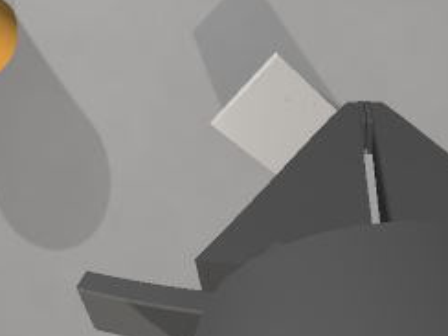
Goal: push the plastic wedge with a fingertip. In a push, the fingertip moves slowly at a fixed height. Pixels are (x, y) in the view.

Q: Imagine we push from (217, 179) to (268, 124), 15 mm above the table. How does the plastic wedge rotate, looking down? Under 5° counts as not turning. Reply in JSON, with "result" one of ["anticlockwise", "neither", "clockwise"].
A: {"result": "neither"}
